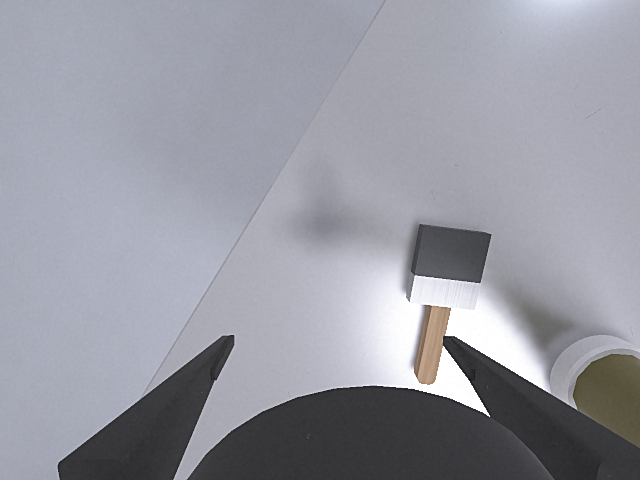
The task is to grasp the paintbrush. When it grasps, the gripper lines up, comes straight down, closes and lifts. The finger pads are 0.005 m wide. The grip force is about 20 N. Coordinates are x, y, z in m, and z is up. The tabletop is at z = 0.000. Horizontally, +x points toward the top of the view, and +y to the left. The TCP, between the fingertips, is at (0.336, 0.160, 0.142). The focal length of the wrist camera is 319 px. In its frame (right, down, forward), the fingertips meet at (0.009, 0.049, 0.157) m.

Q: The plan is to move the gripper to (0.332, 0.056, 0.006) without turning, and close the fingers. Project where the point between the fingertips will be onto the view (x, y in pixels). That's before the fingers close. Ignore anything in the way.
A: (444, 270)

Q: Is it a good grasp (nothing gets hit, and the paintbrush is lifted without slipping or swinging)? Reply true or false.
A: true

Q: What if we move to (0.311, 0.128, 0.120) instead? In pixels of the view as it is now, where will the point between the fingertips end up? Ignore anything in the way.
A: (392, 360)

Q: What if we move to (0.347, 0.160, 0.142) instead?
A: (340, 320)
